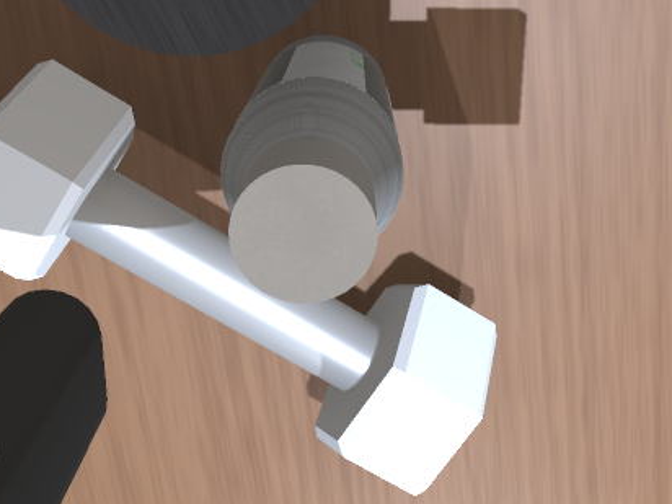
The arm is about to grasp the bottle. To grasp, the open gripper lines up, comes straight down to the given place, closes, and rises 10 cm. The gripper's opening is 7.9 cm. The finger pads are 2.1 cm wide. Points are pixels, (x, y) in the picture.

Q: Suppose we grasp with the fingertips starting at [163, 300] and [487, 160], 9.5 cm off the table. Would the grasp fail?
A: No.
